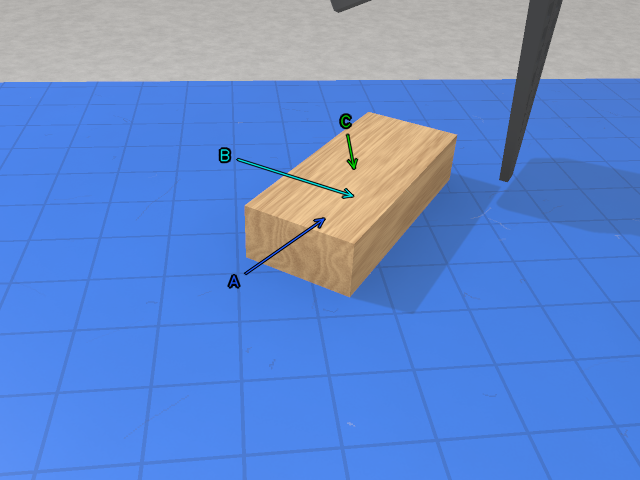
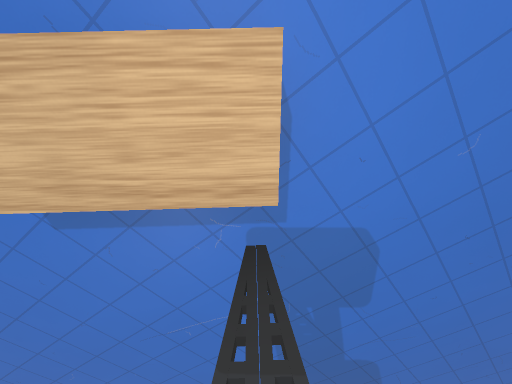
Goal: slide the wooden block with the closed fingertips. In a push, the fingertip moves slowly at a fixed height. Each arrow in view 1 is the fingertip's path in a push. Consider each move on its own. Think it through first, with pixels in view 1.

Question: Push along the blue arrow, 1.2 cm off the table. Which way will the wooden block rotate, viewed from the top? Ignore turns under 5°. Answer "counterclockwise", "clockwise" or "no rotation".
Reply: Center of mass: (360, 190)
Path: (245, 273) to (323, 219)
Looking along the push, its line passes 0.1 cm right of the center of mass.
That leaves almost no lever to turn it.
Answer: no rotation

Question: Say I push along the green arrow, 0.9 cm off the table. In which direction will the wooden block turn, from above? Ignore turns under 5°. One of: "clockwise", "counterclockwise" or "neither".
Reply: Center of mass: (360, 190)
Path: (347, 135) to (353, 167)
The line of the push goes through the center of mass.
The fingertip meets that side 58° from head-on, so it slides along it, and the force ends up left of the center of mass.
That turns it clockwise.
Answer: clockwise
